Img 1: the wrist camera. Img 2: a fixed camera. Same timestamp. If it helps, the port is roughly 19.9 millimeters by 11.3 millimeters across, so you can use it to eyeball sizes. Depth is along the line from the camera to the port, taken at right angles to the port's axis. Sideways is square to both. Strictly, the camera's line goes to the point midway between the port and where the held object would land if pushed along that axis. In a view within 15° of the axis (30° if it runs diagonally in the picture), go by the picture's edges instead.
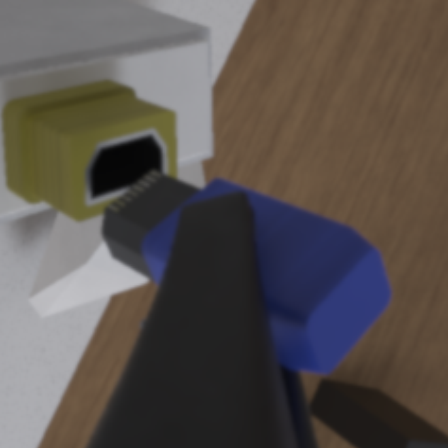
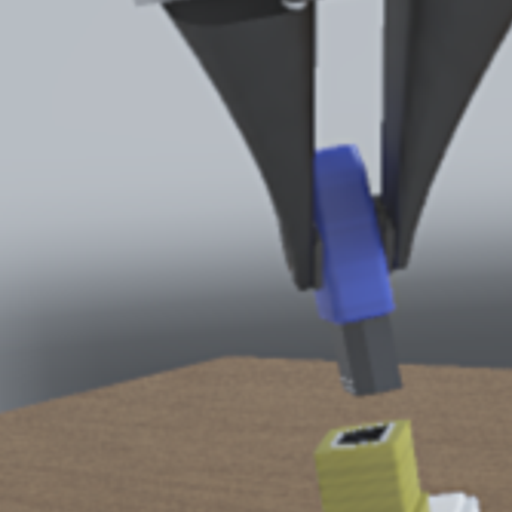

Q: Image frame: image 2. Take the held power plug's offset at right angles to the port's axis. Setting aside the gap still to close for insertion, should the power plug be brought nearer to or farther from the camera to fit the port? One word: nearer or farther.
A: farther

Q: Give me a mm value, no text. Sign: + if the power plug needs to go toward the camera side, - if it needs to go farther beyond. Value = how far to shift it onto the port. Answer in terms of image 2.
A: -7

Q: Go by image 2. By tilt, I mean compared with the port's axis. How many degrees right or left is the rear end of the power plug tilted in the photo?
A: 2° left.

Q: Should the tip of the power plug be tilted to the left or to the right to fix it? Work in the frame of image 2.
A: The tip should be tilted to the left.

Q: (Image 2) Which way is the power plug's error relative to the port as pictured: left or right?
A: Right

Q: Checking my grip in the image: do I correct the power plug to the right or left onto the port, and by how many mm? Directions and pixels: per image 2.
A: Left, 4 mm
